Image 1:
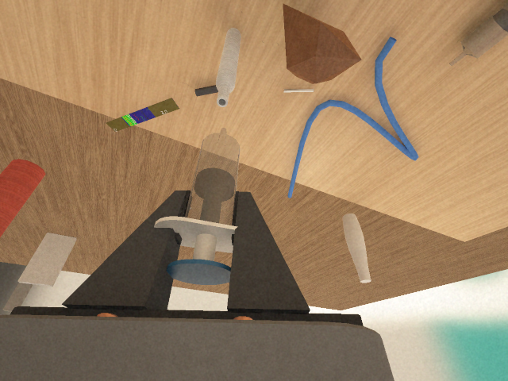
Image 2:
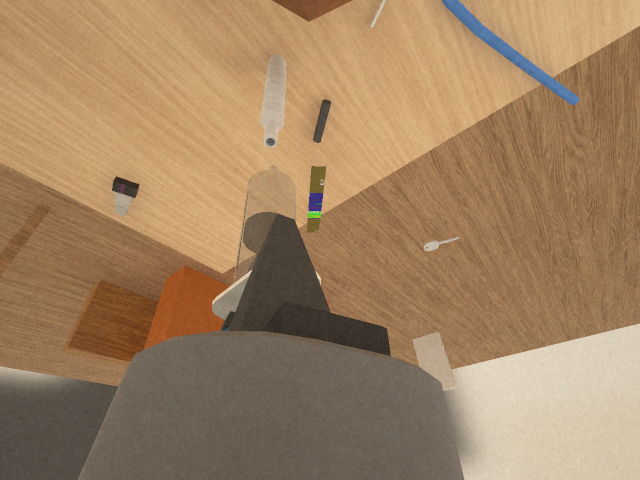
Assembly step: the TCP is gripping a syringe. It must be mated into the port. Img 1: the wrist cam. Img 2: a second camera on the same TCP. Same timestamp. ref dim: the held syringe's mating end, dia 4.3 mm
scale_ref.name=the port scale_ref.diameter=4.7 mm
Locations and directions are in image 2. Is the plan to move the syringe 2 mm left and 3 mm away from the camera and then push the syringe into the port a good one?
Yes. It's already straight, so go ahead.
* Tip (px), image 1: (223, 130)
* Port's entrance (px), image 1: (222, 102)
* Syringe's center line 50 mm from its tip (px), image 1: (212, 200)
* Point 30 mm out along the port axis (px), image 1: (216, 132)
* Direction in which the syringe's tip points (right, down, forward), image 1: [0.03, -0.80, 0.60]
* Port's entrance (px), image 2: (270, 141)
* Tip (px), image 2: (273, 167)
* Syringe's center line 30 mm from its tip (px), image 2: (270, 213)
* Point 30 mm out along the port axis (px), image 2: (267, 177)
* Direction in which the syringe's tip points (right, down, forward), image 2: [-0.06, -0.77, 0.64]
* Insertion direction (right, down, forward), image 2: [-0.06, -0.76, 0.64]
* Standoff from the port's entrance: 26 mm
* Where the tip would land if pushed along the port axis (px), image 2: (275, 137)
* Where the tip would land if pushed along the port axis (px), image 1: (227, 104)

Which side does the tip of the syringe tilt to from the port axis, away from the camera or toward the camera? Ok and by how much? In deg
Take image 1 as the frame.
0 degrees
